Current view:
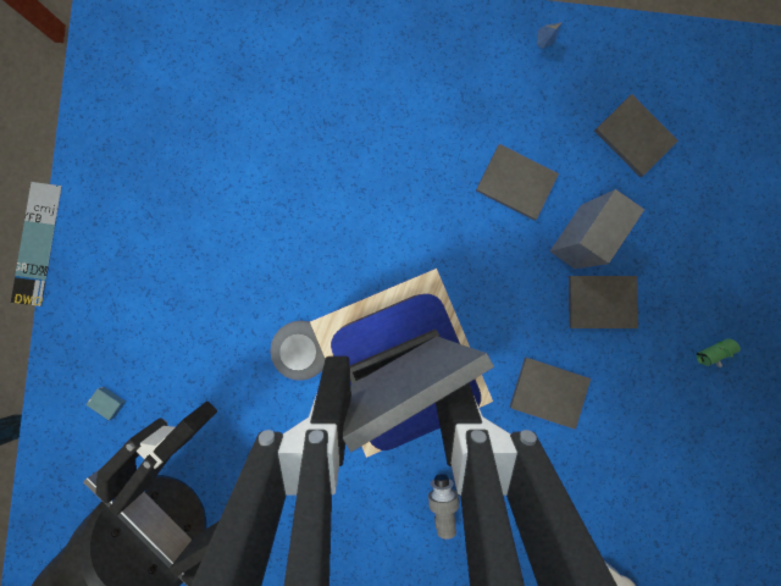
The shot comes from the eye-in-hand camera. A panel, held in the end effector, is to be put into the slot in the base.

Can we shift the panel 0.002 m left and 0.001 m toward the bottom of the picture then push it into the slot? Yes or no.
No. That move goes the wrong way. Swing the panel's rear end 3° left, pivoting on its leading end. Twist it 6° clockwise, as seen from its rear end. Move the panel 0.002 m right and 0.001 m toward the bottom of the picture. Then push it straight in.
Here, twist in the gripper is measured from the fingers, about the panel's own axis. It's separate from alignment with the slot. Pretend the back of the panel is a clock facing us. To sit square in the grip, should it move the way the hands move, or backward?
It should move the way the hands move, 29°.
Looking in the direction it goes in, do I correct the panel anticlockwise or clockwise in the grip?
clockwise
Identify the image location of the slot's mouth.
(395, 358)
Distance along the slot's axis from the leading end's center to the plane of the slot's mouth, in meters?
Hard to tell from nearly end-on: roughly 0.008 to 0.030 m. A side view would help.
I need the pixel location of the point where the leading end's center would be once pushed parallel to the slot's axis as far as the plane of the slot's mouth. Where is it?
(392, 357)
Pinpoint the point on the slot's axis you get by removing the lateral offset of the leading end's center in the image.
(399, 367)
